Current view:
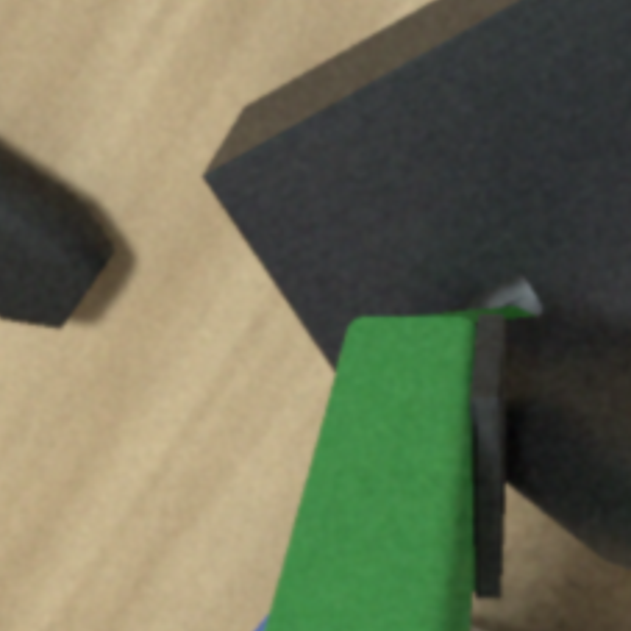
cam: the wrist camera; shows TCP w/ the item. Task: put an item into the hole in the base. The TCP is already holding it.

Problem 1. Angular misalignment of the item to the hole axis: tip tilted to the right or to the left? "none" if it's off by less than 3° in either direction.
left

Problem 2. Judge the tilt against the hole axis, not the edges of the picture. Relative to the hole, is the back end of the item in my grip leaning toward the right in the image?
Yes

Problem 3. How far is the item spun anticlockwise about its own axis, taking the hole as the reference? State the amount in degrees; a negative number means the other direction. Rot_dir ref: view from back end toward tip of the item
-29

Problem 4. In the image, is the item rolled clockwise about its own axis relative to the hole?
yes

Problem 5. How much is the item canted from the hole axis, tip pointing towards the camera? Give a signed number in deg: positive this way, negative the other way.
-16
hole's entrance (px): (485, 332)
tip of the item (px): (458, 347)
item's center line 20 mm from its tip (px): (527, 389)
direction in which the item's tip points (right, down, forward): [-0.36, -0.17, 0.92]
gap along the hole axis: 4 mm
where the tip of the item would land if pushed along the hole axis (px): (460, 331)
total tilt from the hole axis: 25°
